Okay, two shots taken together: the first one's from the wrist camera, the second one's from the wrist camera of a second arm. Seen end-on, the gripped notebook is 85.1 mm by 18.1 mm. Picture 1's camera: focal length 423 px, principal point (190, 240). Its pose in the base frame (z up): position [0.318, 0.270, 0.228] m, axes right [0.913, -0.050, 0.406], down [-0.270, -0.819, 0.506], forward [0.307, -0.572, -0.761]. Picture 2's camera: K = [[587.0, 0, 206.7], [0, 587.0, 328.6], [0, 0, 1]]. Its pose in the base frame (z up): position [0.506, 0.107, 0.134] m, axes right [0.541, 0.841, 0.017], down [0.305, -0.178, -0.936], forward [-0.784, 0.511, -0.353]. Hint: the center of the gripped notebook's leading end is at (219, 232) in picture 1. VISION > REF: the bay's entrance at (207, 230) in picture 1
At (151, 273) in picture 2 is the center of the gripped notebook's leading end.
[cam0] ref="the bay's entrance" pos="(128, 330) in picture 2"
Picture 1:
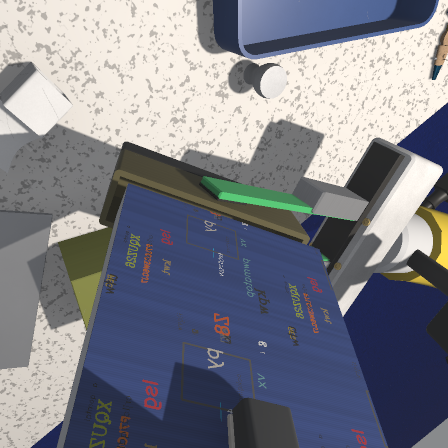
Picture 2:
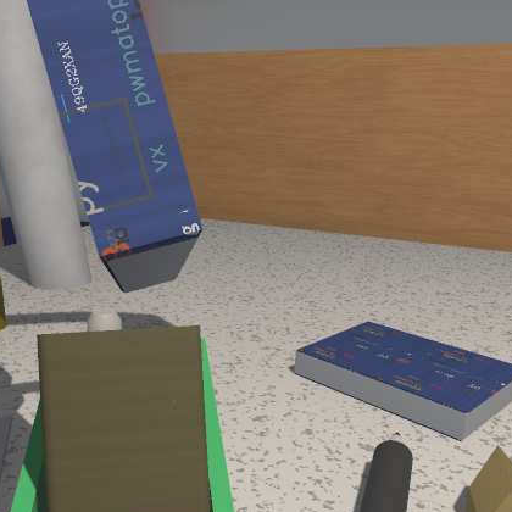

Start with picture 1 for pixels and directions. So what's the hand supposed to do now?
Tilt the gripped notebook's tail end 7° right and 10° closer to the camera, pivoting on its leading end. Move the gripped notebook 0.0049 m left and 0.0042 m farther from the camera. Then slide it straight in.
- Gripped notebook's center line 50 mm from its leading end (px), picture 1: (226, 326)
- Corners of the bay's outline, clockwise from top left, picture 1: (120, 176), (303, 239), (282, 277), (105, 220)
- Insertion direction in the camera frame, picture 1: [-0.07, -0.46, 0.89]
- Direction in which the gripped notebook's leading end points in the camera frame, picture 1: [0.01, -0.63, 0.78]
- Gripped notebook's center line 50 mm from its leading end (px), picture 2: (94, 70)
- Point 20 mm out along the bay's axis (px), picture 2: (123, 247)
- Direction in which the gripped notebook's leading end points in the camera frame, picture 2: [0.27, 0.96, 0.02]
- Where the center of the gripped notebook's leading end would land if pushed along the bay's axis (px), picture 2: (154, 328)
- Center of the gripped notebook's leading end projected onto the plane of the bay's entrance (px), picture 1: (215, 219)

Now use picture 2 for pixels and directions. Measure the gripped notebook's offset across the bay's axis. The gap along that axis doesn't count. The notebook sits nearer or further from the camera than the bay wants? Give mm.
Nearer, 1.5 mm.

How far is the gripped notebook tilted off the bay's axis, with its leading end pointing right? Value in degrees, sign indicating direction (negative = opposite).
12

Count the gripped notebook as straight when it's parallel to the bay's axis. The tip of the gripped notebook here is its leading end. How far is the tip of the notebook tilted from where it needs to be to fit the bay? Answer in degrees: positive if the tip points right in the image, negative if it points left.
+12°
